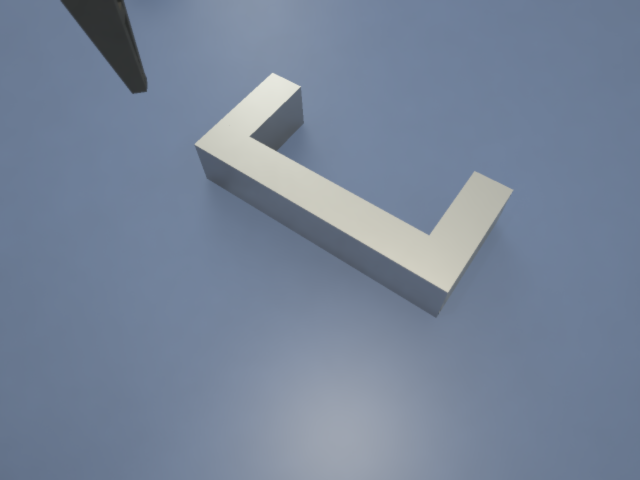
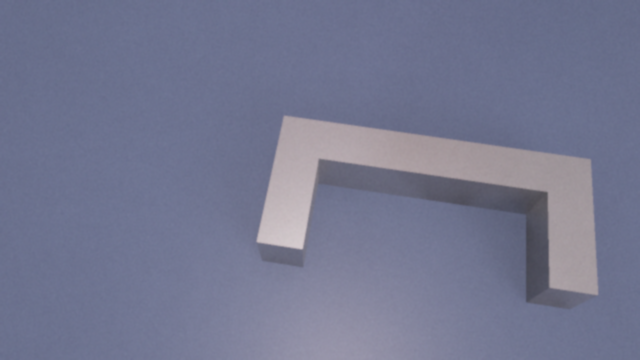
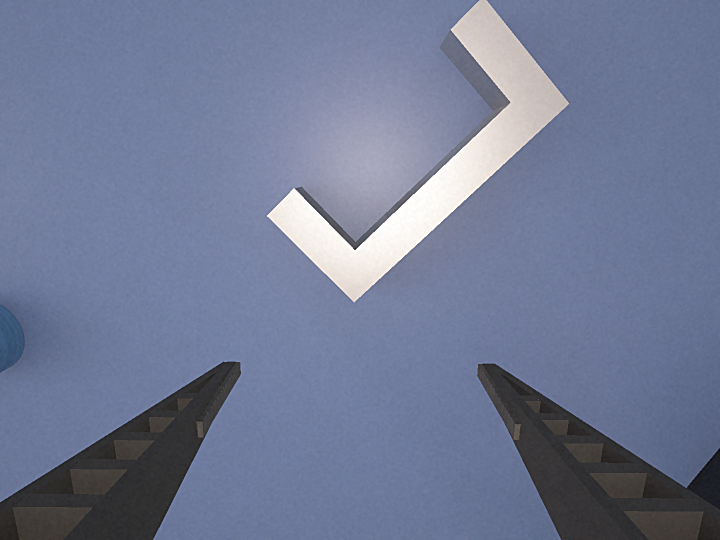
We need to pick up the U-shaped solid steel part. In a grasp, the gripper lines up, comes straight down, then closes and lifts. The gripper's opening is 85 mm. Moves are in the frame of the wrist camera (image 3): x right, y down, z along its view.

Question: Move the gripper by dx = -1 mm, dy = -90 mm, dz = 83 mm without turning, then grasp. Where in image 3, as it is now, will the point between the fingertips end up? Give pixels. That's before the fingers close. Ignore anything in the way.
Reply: [357, 172]

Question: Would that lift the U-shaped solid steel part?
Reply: No

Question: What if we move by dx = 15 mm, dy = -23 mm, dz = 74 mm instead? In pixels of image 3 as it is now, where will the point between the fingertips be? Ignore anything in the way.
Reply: [387, 293]

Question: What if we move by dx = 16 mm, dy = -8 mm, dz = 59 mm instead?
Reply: [390, 324]

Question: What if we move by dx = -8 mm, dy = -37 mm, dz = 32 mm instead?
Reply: [340, 266]

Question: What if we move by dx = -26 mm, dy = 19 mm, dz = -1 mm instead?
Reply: [286, 422]

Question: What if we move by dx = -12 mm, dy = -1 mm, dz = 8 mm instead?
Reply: [327, 362]

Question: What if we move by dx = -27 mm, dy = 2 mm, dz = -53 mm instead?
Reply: [243, 429]

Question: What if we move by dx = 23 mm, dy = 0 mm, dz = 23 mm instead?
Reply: [415, 355]

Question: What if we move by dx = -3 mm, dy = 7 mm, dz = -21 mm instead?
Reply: [350, 408]
